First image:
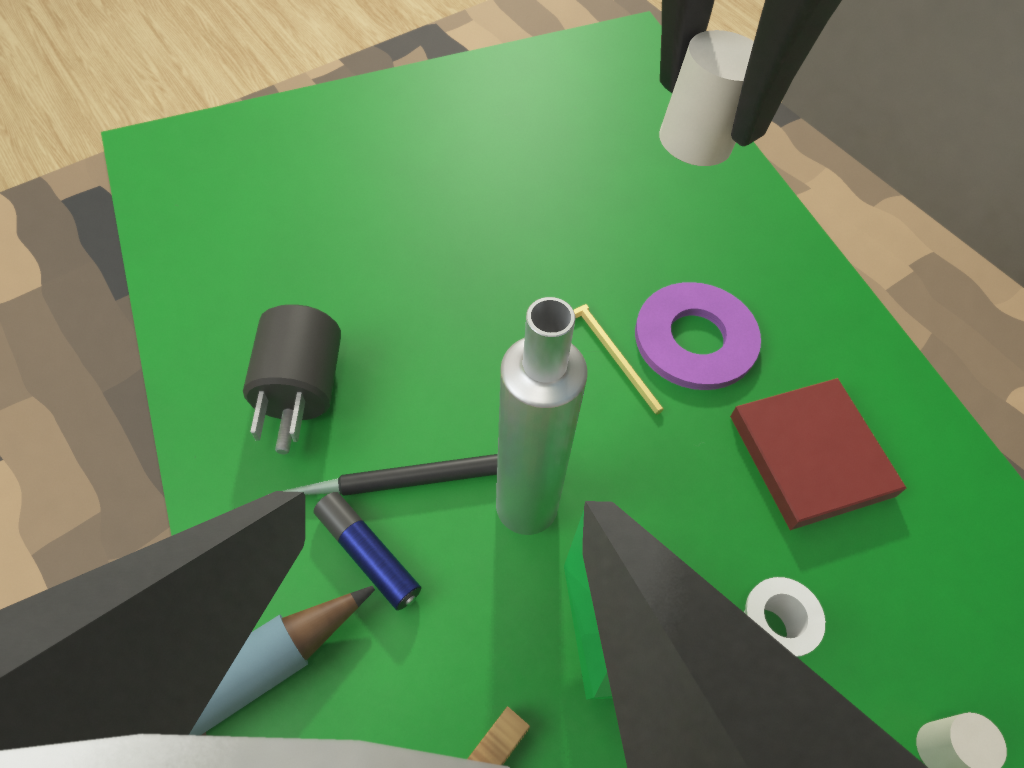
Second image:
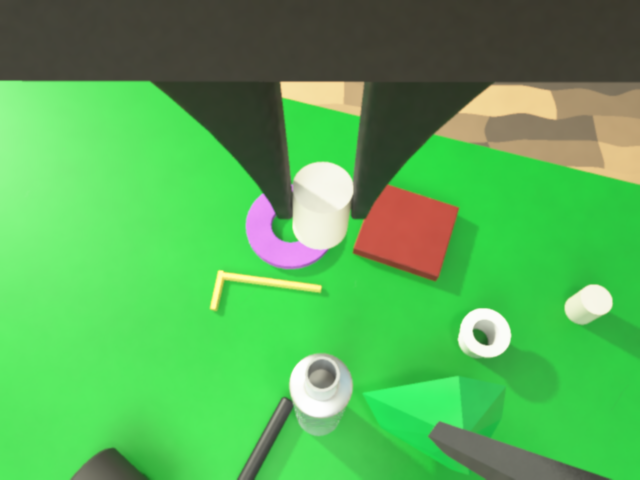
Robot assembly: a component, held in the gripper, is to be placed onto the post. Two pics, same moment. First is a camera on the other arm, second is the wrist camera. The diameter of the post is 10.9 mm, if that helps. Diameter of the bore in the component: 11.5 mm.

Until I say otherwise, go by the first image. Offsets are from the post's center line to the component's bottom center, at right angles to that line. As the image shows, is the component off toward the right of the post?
Yes
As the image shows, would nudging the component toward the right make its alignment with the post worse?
Yes
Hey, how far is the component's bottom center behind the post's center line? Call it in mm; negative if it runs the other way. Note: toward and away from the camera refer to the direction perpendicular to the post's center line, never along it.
28.4
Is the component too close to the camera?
No.
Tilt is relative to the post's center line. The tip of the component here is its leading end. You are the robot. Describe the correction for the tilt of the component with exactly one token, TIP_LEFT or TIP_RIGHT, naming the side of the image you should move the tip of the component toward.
TIP_RIGHT
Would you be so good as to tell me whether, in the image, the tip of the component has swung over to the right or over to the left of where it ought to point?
It has swung 4° over to the left.
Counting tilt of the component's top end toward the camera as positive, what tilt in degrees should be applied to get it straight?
3°
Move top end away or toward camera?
toward
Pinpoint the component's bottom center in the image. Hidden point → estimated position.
[695, 141]
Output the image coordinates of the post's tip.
[550, 316]
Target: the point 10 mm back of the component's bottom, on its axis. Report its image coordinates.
[711, 99]
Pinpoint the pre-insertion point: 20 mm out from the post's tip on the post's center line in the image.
[558, 256]
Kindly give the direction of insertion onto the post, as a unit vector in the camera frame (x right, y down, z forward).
[-0.03, 0.51, 0.86]
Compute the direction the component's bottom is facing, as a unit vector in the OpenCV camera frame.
[-0.12, 0.54, 0.83]
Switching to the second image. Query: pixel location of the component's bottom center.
[320, 225]
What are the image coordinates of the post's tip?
[322, 373]
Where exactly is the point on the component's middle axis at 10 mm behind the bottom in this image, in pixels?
[321, 207]
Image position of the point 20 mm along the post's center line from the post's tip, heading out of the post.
[323, 361]
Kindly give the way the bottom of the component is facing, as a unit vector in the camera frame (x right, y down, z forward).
[-0.04, 0.47, 0.88]
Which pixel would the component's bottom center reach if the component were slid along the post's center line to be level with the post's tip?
[319, 263]
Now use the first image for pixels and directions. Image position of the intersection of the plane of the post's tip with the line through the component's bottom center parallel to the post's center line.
[665, 241]
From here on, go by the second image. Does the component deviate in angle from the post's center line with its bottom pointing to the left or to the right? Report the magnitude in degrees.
1° left
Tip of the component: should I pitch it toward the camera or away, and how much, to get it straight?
Away, 5°
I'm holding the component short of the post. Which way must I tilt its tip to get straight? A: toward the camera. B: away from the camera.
B
